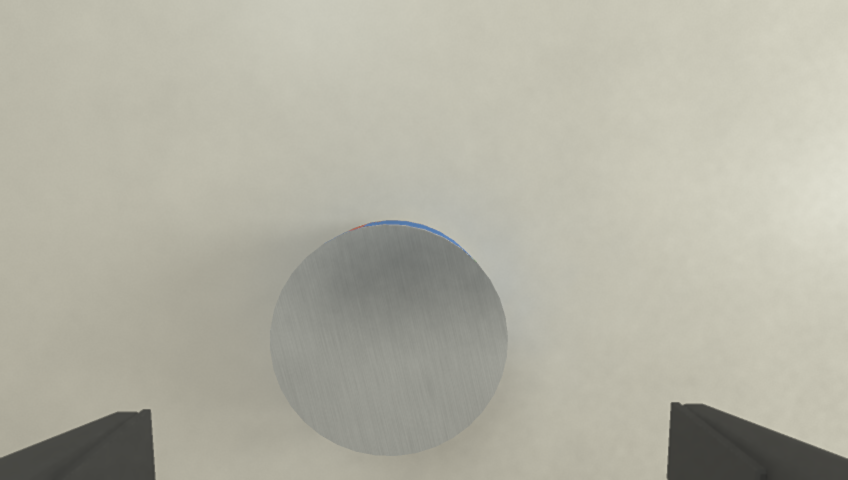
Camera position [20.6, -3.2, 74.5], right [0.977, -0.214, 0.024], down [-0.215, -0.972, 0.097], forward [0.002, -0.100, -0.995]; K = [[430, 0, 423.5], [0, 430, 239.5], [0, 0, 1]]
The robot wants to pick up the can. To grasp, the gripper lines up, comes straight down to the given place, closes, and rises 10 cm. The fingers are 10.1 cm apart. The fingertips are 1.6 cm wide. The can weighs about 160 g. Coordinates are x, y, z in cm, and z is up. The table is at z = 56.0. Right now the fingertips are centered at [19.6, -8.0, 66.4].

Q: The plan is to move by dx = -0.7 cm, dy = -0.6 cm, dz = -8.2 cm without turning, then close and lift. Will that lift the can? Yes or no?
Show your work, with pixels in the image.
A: Open fingertips: [267, 342] and [528, 340]
Their height above the table: 2.2 cm
Way in: clear.
The fingers overlap it by 1.3 cm from their tips.
Width at the pads: 8.4 cm
Once gripped, the pads press on it head-on.
Weight: about 160 g
Center of mass: [392, 328], 0.4 cm horizontally from the middle of where it's gripped
The pads can hold that.
Answer: Yes
